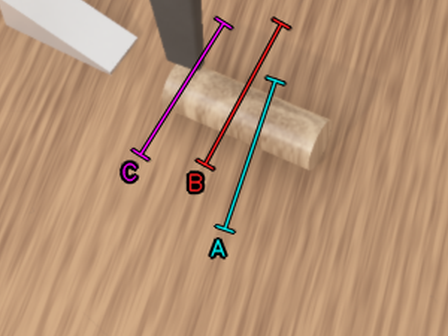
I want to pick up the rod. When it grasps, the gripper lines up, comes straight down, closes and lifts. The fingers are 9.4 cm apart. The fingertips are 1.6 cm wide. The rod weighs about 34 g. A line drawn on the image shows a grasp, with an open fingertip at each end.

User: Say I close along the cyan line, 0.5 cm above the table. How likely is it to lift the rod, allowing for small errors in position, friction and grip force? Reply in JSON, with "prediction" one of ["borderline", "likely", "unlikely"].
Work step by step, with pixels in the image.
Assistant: Open fingertips: [224, 229] and [275, 80]
Way in: clear.
The fingers overlap it by 2.3 cm from their tips.
Width at the pads: 3.1 cm
Once gripped, the pads press on it about 5° from head-on.
Weight: about 34 g
Center of mass: [246, 113], 0.8 cm horizontally from the middle of where it's gripped
The pads can hold that.
Answer: {"prediction": "likely"}
